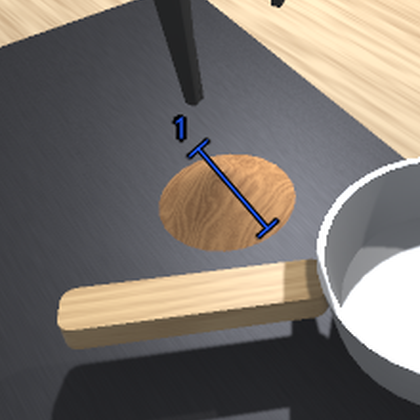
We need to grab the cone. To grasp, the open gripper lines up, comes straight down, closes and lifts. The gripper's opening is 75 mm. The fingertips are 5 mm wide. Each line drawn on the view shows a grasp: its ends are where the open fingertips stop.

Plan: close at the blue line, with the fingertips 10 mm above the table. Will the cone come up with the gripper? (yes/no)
no
